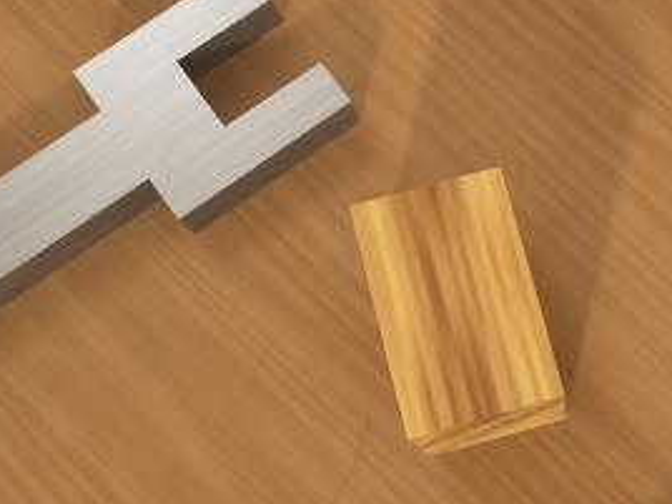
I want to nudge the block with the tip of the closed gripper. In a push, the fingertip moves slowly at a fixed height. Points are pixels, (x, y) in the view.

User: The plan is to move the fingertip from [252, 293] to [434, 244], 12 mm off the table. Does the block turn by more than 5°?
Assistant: Yes.
